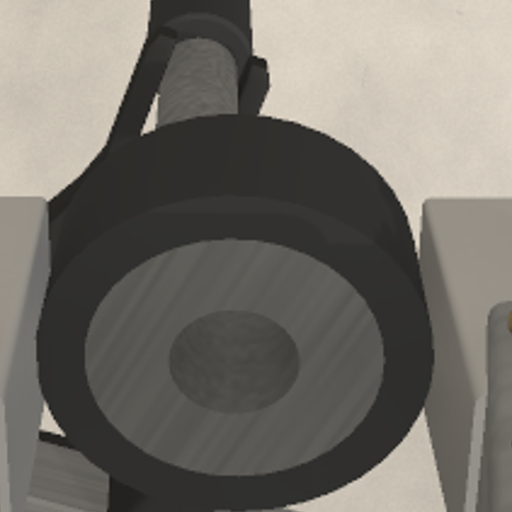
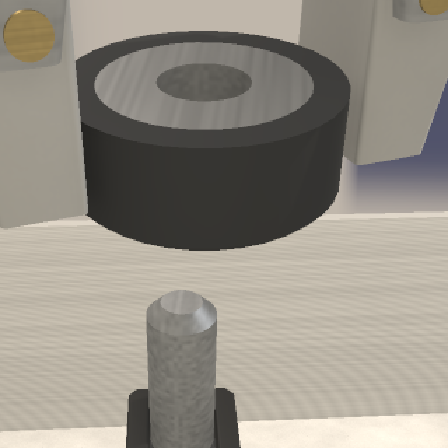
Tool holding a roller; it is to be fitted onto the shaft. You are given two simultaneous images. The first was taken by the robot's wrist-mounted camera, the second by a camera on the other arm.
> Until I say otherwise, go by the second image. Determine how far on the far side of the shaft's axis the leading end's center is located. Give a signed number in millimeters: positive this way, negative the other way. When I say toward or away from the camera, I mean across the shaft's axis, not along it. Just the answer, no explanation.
+3.8
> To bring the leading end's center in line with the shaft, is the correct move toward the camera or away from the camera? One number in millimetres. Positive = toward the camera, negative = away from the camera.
+3.8
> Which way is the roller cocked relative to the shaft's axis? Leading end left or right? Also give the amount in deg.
right, 1°
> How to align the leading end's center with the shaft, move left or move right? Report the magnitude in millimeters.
left, 2.8 mm
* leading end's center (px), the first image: [235, 263]
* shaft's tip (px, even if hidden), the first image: [195, 187]
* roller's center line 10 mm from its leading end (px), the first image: [234, 339]
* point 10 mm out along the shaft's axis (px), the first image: [193, 245]
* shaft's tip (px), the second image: [181, 301]
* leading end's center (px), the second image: [204, 179]
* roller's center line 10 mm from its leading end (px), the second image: [204, 103]
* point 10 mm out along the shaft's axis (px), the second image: [181, 237]
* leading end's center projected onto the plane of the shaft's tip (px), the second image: [202, 285]
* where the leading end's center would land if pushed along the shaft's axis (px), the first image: [233, 166]
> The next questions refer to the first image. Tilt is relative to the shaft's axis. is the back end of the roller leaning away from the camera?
yes
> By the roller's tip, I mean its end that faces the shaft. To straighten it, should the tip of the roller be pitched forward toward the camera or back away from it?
The tip should be pitched back away from the camera.
